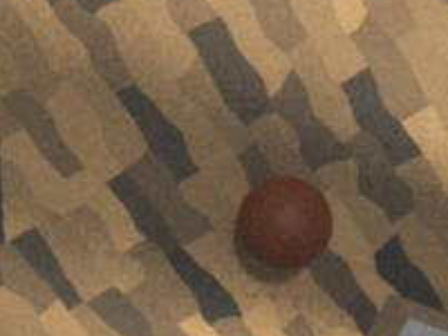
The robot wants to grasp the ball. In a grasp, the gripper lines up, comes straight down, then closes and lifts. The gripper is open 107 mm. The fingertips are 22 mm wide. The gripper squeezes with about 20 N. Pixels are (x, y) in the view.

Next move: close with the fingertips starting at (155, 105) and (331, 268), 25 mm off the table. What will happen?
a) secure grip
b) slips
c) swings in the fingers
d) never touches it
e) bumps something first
a
